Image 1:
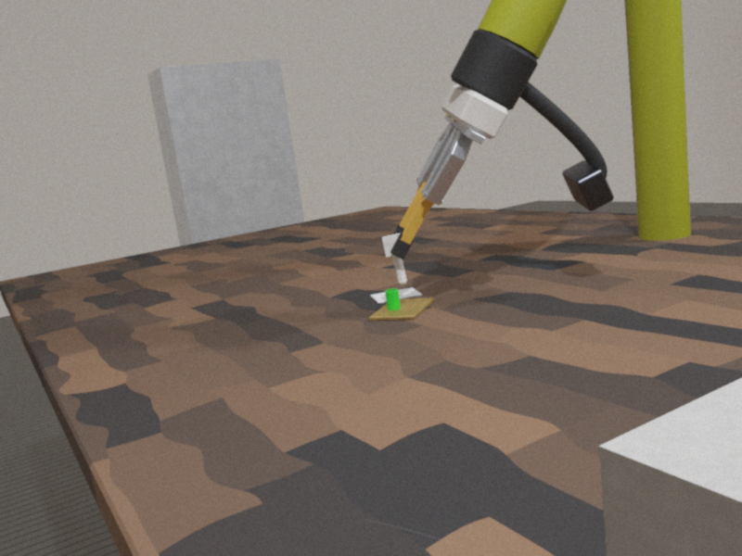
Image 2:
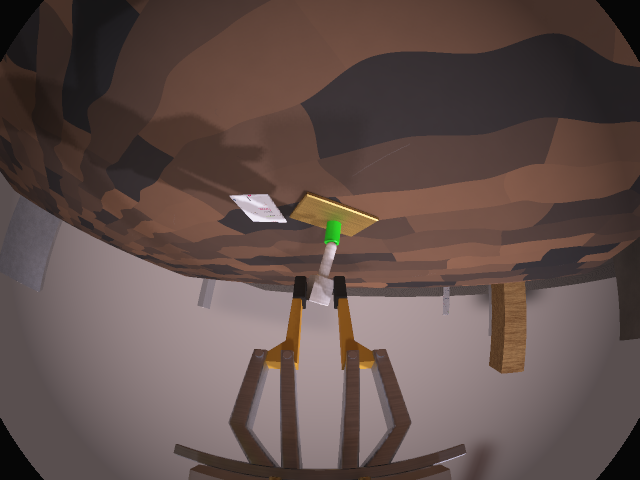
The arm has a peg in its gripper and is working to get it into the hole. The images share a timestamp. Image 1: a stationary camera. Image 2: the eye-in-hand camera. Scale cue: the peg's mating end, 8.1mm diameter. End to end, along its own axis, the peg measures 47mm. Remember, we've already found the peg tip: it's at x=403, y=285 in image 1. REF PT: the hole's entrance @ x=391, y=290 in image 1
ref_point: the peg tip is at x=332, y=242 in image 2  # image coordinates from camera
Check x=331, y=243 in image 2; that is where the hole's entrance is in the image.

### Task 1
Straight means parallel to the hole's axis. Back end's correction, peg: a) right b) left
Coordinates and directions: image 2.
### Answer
a
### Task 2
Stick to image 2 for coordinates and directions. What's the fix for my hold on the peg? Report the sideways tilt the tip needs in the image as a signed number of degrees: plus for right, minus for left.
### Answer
-8°
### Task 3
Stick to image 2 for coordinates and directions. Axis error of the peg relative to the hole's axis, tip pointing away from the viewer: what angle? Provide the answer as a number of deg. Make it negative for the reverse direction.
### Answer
-5
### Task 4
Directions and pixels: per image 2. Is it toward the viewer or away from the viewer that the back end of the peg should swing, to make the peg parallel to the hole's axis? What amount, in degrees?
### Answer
Toward, 5°
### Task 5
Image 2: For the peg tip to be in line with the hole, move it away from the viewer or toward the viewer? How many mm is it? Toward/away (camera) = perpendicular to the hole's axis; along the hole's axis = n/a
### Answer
Away, 11.2 mm
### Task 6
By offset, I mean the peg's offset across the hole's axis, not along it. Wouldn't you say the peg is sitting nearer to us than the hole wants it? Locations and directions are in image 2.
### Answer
Yes
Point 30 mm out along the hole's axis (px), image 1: x=387, y=258
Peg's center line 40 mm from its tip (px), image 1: x=393, y=242
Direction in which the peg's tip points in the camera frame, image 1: [0.22, 0.97, 0.05]
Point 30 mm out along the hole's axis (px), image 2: x=326, y=279
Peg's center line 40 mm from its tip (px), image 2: x=317, y=293
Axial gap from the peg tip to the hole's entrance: 3.4 mm
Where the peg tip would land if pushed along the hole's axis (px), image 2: x=333, y=238
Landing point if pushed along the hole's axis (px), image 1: x=403, y=288
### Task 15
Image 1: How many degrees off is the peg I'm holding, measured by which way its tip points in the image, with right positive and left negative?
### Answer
5°
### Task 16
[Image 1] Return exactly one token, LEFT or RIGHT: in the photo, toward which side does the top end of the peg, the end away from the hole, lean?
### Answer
LEFT
